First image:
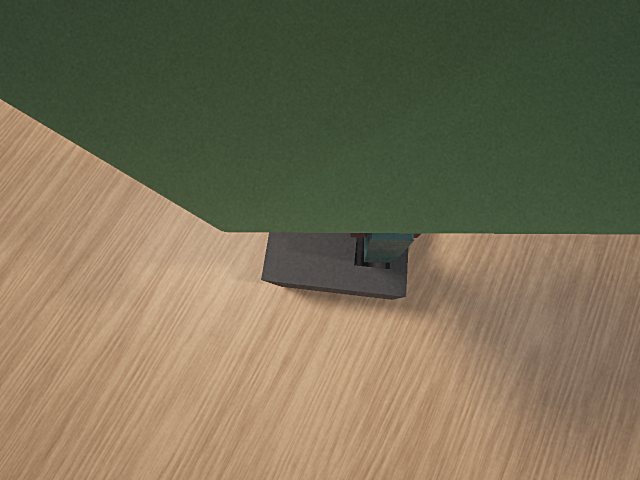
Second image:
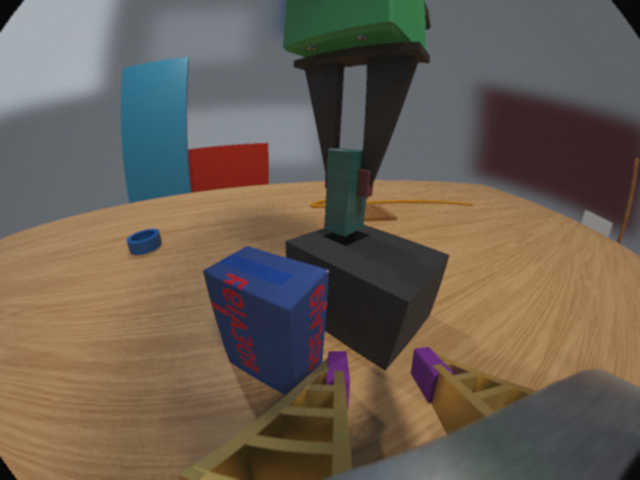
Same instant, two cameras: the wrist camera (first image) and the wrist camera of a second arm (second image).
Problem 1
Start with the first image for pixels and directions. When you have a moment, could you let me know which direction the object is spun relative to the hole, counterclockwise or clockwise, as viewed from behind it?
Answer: Counterclockwise
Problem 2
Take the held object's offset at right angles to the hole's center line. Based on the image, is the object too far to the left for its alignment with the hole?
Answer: No
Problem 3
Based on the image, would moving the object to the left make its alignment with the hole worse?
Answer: No
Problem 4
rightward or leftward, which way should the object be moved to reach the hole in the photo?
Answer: leftward
